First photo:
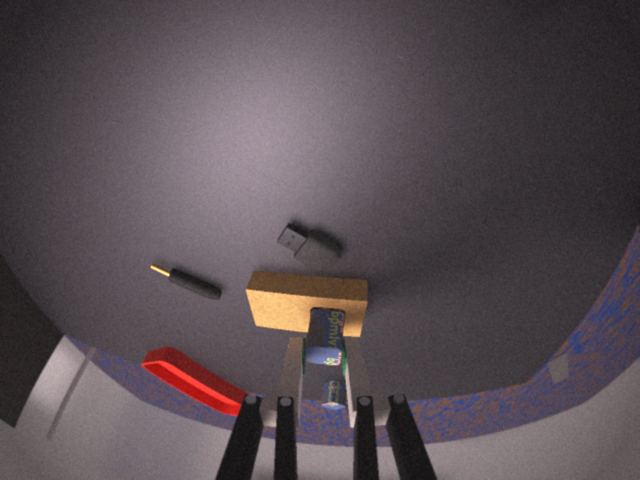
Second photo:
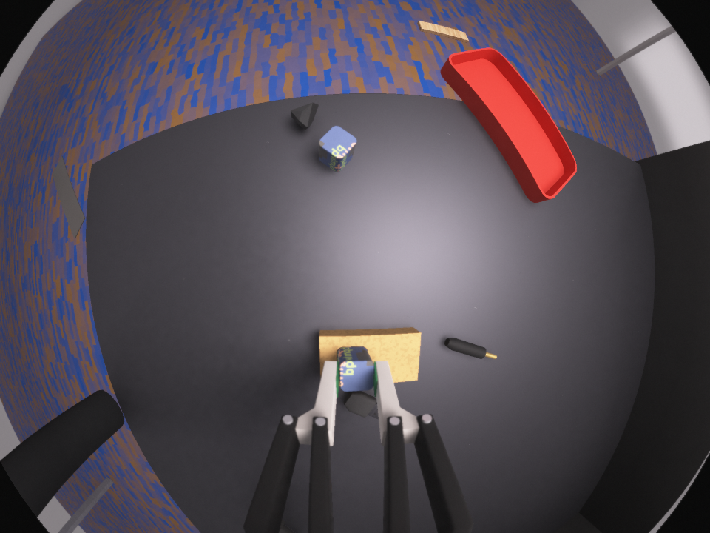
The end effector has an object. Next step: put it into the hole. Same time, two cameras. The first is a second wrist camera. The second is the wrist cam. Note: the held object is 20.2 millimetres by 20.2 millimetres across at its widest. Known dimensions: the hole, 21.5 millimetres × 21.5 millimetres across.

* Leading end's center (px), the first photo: (327, 319)
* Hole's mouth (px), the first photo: (327, 318)
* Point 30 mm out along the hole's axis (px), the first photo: (322, 361)
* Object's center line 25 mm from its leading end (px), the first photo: (323, 354)
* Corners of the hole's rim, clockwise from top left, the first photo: (309, 306), (346, 309), (343, 329), (310, 326)
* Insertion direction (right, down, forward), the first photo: [0.11, -0.60, 0.79]
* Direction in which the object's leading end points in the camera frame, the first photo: [0.11, -0.60, 0.79]
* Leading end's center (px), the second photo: (352, 360)
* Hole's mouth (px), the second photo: (352, 361)
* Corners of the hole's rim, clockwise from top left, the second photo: (336, 346), (368, 346), (367, 374), (336, 375)
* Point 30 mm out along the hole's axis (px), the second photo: (358, 380)
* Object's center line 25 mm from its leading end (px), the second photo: (356, 375)
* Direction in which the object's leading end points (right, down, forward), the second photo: [-0.11, -0.02, 0.99]
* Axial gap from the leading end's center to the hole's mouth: 0.2 mm
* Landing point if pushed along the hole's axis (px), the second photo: (352, 360)
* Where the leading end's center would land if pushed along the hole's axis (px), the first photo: (327, 319)

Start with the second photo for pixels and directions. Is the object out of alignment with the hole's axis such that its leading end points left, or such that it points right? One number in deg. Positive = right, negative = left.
0

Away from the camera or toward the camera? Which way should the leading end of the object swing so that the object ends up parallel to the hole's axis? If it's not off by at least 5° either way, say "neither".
neither

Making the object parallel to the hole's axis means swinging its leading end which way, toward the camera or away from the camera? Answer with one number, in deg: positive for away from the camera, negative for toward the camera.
0

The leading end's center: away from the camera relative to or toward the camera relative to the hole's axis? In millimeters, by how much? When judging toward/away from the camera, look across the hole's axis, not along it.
Toward, 0.6 mm
